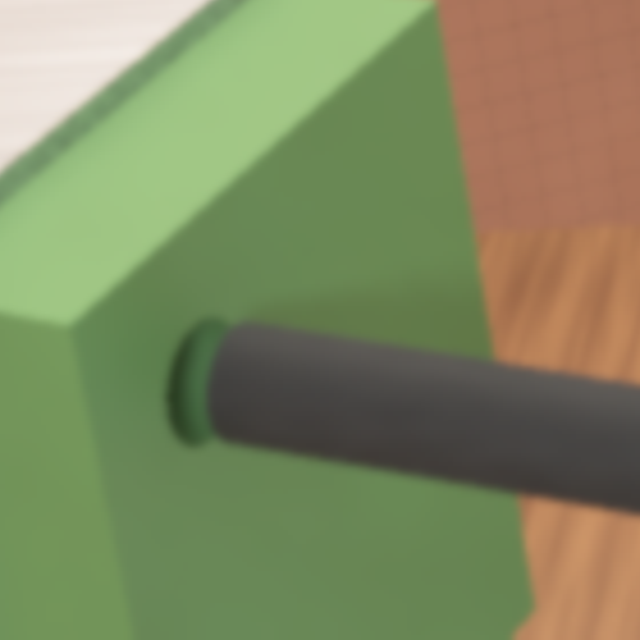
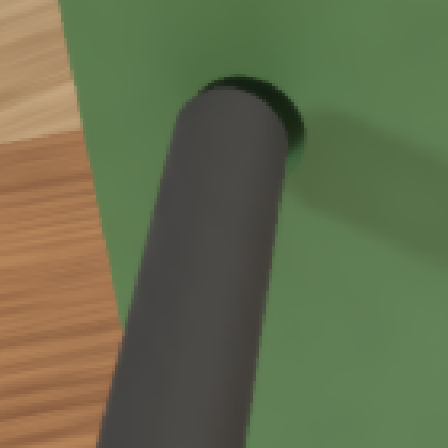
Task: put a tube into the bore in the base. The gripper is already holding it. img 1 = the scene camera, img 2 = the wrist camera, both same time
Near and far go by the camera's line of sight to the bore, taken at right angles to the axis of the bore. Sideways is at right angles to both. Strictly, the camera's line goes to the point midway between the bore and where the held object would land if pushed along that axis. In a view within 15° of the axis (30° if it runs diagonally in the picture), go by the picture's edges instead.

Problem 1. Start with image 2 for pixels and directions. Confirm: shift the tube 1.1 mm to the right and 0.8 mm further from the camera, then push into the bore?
No. Tilt the tube's tail end 2° to the left, pivoting on its tip. Then make that move, and push it straight in.
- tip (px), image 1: (239,382)
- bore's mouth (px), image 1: (203,382)
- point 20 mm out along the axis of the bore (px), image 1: (414,423)
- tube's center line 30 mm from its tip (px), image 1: (572,438)
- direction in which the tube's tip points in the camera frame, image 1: [-0.89, -0.05, 0.46]
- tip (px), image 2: (230,142)
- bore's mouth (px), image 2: (246,133)
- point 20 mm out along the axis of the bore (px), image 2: (215,249)
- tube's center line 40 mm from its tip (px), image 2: (178,412)
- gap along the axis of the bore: 4.1 mm
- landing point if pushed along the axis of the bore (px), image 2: (236,120)
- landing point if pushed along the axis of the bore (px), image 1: (196,374)
